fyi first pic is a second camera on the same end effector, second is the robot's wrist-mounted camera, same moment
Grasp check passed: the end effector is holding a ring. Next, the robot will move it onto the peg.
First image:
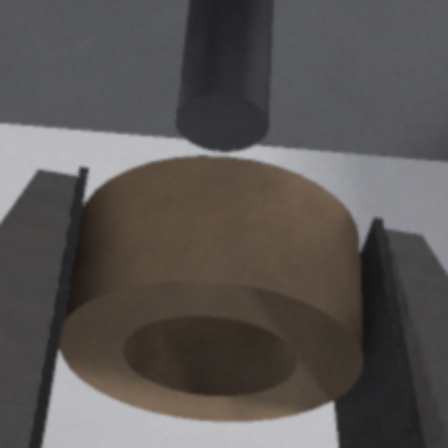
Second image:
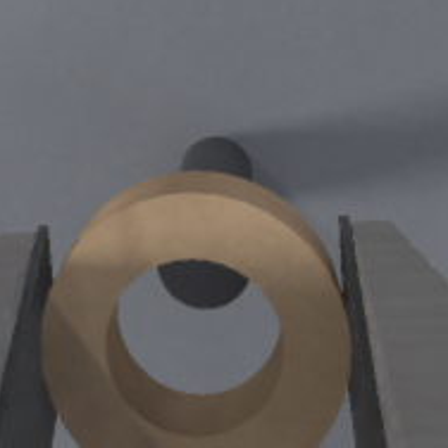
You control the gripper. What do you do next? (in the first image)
It's lined up and straight, so guide it straight on.
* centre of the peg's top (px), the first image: (222, 124)
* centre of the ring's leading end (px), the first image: (218, 236)
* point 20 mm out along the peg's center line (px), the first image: (207, 309)
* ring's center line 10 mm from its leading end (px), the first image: (210, 341)
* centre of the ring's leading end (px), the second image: (199, 312)
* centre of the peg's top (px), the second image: (204, 261)
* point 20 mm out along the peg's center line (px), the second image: (197, 313)
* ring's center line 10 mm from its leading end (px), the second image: (194, 342)
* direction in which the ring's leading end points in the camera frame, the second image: [0.11, 0.02, 0.99]
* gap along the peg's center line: 14 mm
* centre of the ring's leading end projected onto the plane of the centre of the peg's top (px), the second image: (203, 276)
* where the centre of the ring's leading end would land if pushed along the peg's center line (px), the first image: (227, 115)
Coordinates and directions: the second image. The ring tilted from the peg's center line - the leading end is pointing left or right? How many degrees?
0 degrees
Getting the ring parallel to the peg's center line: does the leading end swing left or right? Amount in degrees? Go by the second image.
0 degrees
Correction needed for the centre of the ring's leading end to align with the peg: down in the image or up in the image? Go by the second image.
up
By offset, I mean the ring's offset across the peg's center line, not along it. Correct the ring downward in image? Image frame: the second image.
No
